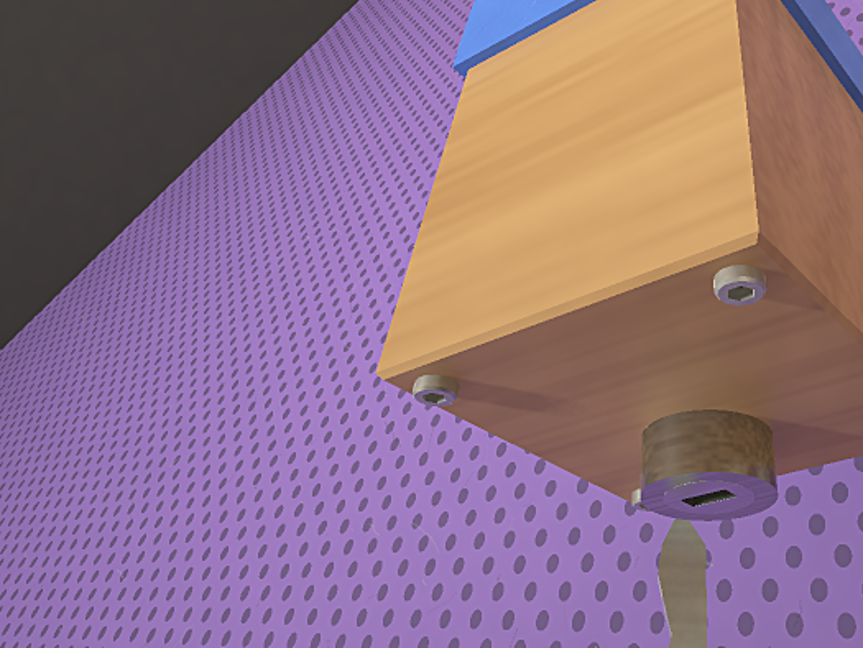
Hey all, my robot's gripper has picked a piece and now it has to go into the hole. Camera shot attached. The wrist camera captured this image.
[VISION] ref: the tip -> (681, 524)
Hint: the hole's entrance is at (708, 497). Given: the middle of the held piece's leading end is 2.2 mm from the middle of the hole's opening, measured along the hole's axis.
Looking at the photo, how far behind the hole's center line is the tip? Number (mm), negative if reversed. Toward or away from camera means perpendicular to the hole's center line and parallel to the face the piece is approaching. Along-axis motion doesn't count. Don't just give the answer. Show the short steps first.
Tip at (681, 524), hole at (708, 497)
Gap along the axis ≈ 2.2 mm
Pushed straight in, it lands at (681, 505)
Its miss has a component of 6.8 px away from the viewer
Scale that way ≈ 2.6 px/mm
Offset = 6.8 / 2.6 = 2.6 mm
Final answer: 2.6

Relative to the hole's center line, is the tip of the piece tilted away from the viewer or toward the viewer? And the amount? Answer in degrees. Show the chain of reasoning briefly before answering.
Tip at (681, 524)
10 mm back along its center line: (680, 614)
If it were straight, that would be at (682, 618)
The difference has a component of 2.8 px toward the viewer
At about 2.05 px/mm, that's 2.8 / 2.05 = 1.4 mm
Its rear end leans asin(1.4 / 10) = 8° that way, so its tip points away from the viewer
Final answer: 8° away

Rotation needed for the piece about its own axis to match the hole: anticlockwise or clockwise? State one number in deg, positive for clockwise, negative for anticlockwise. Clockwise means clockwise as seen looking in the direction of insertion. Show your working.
Across its tip, its midline runs from (674, 523) to (688, 524)
Matched to the hole, that would run from (675, 525) to (687, 522)
So it's rolled about 33° clockwise
Final answer: -33
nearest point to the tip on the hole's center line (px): (709, 517)
